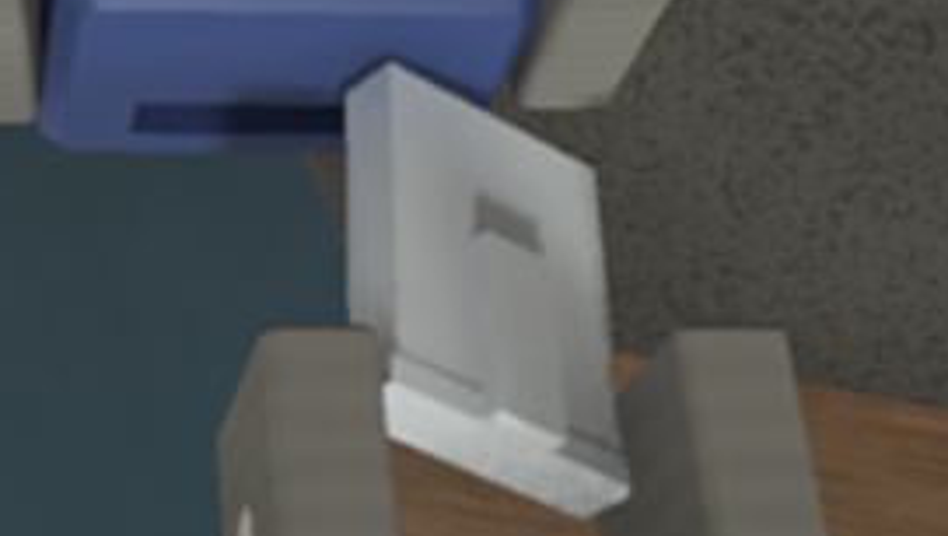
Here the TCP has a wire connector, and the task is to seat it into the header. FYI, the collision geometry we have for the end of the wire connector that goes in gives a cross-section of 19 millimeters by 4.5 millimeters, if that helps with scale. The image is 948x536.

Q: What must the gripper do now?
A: Tilt the wire connector's back end 4.0 degrees right and 11.0 degrees to the far side, pivoting on its leading end. Turn it 30.1 degrees counterclockwise, as seen from its back end. Move the wire connector 14 mm left and 1 mm to the far side. Then slide it straight in.
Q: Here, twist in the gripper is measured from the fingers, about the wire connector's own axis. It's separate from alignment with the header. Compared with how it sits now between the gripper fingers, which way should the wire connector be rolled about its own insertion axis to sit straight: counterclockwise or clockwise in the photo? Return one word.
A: counterclockwise
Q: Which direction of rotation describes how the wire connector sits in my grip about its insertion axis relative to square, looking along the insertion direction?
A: Clockwise
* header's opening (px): (267, 119)
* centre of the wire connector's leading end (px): (472, 129)
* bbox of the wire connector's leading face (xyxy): [346, 58, 593, 194]
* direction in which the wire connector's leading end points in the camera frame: [0.05, -0.75, 0.66]
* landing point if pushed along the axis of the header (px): (467, 93)
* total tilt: 11.7 degrees
